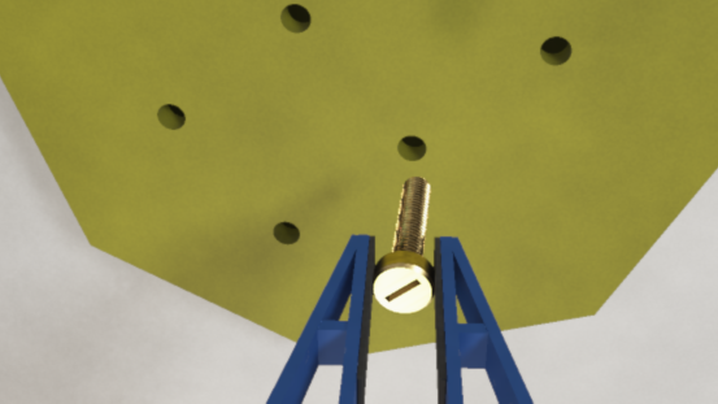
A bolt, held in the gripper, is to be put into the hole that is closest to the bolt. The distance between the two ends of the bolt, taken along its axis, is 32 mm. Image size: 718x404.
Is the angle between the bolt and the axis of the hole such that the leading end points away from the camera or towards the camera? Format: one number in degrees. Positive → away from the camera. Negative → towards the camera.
-2.5

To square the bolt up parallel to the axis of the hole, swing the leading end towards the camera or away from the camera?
Away

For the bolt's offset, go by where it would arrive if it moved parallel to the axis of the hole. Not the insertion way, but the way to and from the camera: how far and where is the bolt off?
5 mm too close to the camera

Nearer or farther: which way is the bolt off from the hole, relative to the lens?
Nearer

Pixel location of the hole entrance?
(411, 148)

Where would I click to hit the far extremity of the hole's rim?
(409, 160)

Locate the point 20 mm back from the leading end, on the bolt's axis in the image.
(408, 247)

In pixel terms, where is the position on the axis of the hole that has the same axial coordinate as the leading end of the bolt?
(402, 206)

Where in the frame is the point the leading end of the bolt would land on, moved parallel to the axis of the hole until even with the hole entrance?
(425, 131)

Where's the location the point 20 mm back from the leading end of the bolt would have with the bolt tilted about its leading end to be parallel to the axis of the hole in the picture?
(408, 243)
